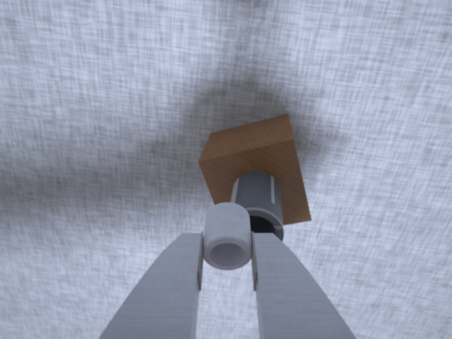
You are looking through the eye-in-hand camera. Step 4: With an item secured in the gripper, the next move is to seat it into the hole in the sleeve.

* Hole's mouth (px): [254, 235]
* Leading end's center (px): [227, 219]
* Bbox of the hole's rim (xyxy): [233, 217, 275, 251]
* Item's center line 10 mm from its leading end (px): [227, 237]
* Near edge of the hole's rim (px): [256, 218]
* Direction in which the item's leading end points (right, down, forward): [0.00, -0.56, 0.83]
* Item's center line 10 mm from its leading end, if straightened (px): [224, 235]
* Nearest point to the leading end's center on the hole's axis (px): [253, 247]
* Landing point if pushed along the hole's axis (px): [229, 208]
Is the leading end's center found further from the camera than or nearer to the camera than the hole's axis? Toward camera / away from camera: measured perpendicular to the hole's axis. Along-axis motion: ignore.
Nearer
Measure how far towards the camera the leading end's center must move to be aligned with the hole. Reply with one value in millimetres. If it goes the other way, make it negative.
-13
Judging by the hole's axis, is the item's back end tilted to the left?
No
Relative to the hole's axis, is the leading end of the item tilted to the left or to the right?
Left
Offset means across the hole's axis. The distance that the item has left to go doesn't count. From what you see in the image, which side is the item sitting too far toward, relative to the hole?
The left
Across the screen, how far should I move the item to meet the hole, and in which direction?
12 mm to the right
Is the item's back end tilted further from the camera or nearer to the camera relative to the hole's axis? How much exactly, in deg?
6 degrees further
